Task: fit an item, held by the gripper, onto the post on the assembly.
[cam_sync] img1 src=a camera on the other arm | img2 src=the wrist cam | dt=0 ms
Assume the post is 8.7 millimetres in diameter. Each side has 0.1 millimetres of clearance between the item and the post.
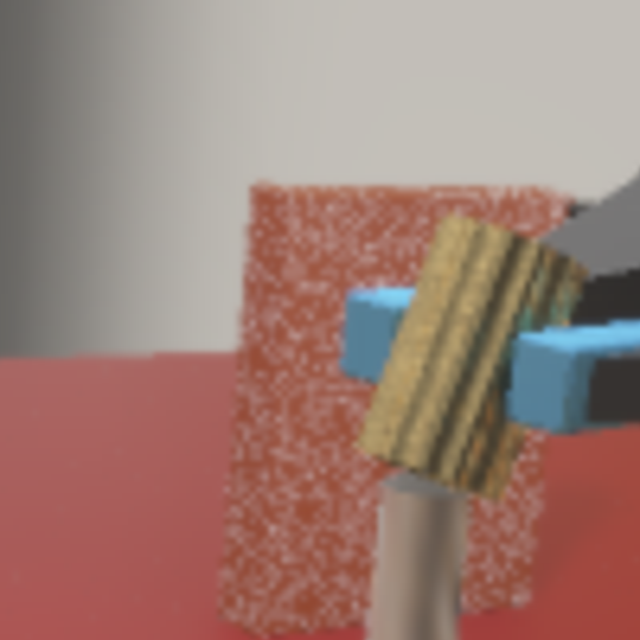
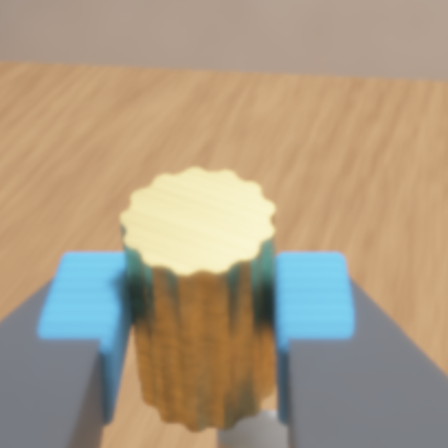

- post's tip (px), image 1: (427, 485)
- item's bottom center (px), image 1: (428, 476)
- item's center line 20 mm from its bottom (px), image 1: (505, 271)
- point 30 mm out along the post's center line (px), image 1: (459, 167)
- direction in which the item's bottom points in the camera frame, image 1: [-0.35, 0.93, 0.03]
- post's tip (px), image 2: (259, 431)
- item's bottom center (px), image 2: (207, 377)
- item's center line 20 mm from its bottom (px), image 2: (199, 238)
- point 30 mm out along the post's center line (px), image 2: (260, 147)
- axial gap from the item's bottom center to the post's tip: 2.8 mm
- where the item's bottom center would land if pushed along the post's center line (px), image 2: (207, 401)
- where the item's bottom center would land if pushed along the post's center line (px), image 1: (424, 505)

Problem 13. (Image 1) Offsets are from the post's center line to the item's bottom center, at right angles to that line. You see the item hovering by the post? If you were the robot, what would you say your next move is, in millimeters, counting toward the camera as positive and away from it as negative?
-8.1 mm

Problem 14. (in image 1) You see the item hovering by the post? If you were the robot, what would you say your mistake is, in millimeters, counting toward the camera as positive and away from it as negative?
+8.1 mm

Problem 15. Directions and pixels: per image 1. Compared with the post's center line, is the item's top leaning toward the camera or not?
no

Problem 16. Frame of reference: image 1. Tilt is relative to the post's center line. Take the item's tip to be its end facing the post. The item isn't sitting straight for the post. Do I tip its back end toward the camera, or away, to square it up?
Toward

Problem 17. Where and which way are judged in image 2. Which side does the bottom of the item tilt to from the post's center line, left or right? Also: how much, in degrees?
right, 1 deg
